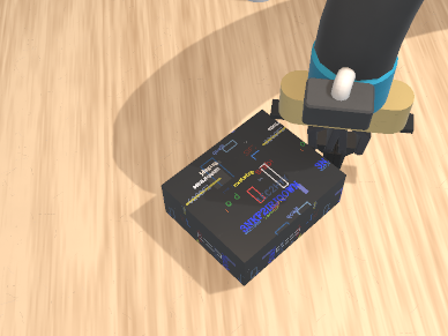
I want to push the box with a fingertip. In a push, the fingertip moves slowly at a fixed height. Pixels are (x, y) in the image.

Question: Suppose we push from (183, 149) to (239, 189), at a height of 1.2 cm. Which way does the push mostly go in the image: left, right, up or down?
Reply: right

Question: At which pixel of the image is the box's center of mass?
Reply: (253, 193)

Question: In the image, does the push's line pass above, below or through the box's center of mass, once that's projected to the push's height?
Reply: Through it

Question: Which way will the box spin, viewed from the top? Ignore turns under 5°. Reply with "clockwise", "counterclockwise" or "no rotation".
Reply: no rotation
